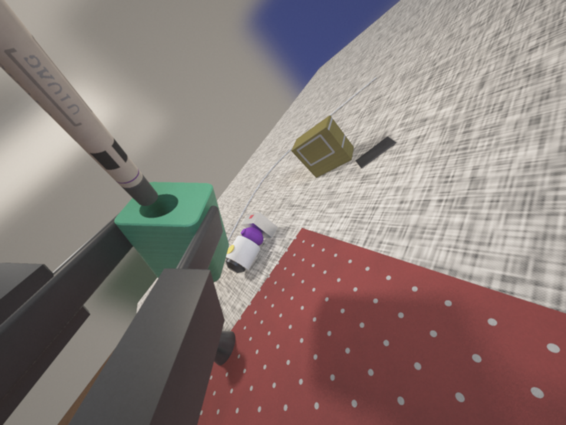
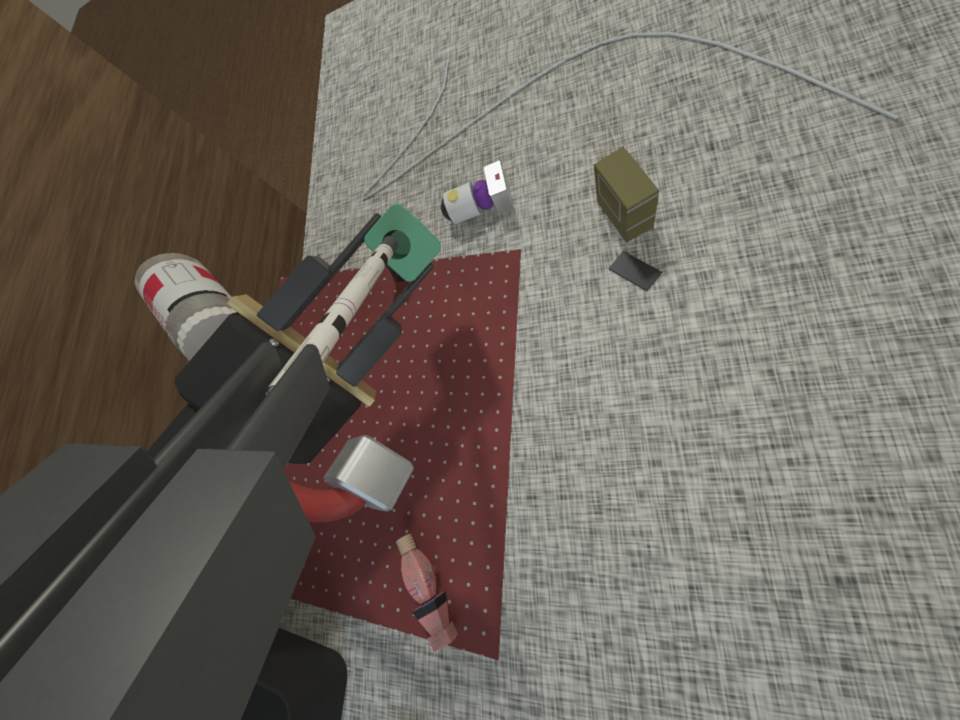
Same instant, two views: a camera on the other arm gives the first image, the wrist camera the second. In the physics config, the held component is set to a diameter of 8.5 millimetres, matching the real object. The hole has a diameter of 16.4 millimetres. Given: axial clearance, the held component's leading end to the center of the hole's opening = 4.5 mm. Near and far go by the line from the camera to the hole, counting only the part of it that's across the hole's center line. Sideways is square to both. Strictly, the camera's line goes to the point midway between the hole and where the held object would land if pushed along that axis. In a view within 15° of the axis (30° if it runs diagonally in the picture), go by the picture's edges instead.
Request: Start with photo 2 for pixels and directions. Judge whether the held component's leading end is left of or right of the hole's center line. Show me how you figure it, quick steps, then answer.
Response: Leading end at [391, 243], hole at [396, 245]
Gap along the axis ≈ 4.5 mm
Pushed straight in, it lands at [391, 242]
Its miss has a component of 4.3 px left
Scale that way ≈ 1.78 px/mm
Offset = 4.3 / 1.78 = 2.4 mm
=> Left
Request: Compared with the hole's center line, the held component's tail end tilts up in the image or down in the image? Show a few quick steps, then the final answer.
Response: Leading end at [391, 243]
50 mm back along its center line: [365, 279]
If it were straight, that would be at [378, 248]
The difference has a component of 31.9 px down in the image
At about 2.34 px/mm, that's 31.9 / 2.34 = 13.6 mm
Its tail end leans asin(13.6 / 50) = 16° that way, so its leading end points up in the image
=> Down
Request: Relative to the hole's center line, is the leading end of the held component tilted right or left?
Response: Right
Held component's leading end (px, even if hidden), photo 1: [148, 198]
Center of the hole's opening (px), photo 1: [159, 205]
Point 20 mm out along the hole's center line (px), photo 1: [138, 166]
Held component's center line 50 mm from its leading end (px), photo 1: [45, 83]
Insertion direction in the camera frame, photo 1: [0.00, 0.73, 0.69]
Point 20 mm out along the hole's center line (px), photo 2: [392, 246]
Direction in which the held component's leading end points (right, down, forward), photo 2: [0.04, -0.59, 0.81]
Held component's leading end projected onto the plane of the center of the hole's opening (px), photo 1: [152, 206]
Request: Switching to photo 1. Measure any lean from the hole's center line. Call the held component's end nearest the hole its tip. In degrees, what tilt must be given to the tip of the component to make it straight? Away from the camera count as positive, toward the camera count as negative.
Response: -16°
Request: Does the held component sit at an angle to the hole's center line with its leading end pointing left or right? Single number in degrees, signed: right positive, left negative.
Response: 8
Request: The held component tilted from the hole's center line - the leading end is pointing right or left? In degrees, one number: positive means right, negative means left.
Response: 8
